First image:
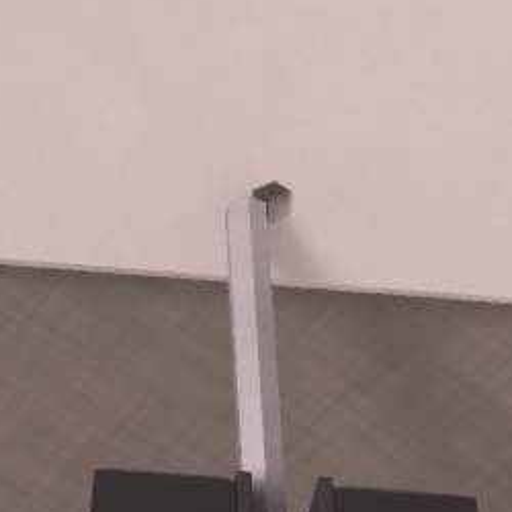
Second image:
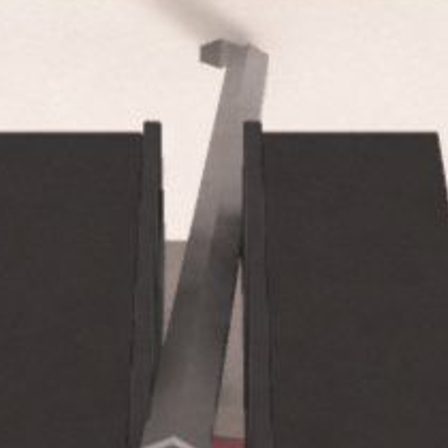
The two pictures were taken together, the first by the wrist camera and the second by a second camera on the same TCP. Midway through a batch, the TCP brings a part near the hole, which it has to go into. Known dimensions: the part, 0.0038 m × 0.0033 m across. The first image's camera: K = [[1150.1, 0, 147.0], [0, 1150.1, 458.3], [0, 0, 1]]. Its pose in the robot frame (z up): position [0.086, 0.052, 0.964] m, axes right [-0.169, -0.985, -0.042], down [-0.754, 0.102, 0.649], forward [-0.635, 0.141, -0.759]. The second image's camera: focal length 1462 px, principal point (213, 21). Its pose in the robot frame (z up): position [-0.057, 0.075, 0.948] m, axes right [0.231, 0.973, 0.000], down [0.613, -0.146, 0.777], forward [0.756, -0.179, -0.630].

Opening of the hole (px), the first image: (271, 202)
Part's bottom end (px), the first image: (245, 205)
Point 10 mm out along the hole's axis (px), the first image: (276, 262)
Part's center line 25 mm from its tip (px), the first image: (261, 481)
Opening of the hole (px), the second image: (220, 54)
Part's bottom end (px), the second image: (249, 63)
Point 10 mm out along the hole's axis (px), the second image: (221, 154)
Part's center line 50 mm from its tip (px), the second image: (179, 433)
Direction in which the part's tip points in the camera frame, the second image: [0.09, -0.35, 0.93]
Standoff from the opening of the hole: 1.0 mm
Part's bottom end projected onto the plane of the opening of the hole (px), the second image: (249, 54)
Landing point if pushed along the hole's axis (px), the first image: (244, 200)
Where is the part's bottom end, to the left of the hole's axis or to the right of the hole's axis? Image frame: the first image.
Left
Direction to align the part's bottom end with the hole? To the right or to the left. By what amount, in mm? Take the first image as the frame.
Right, 2.3 mm
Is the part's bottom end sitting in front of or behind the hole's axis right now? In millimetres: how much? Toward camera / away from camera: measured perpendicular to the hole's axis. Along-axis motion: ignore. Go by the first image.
In front, 0.4 mm
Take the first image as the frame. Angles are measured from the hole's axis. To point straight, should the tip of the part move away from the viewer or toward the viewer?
away
